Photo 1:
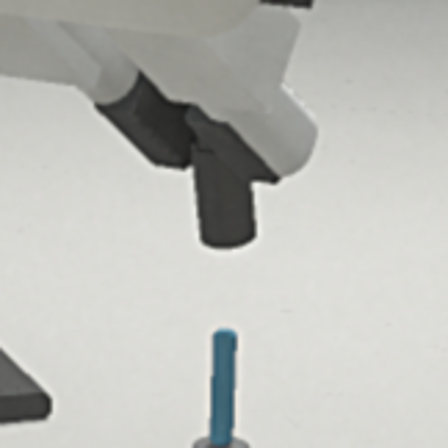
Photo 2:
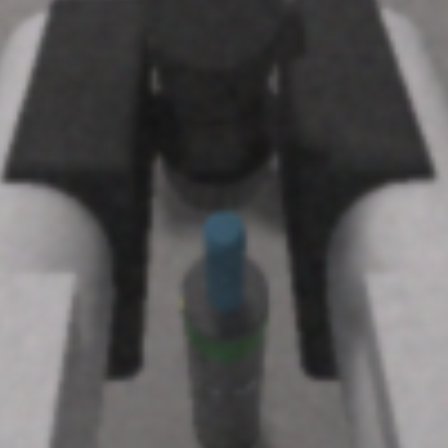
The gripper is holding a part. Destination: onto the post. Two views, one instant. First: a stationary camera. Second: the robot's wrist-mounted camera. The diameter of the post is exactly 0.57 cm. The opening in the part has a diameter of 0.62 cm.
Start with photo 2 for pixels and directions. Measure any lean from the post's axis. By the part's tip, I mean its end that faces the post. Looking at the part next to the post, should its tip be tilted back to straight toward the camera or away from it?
Its tip should be tilted back toward the camera.
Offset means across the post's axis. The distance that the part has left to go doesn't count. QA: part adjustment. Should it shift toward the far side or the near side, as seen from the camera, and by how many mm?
Near side, 1.5 mm
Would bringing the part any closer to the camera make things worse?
No
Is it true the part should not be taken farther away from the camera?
Yes
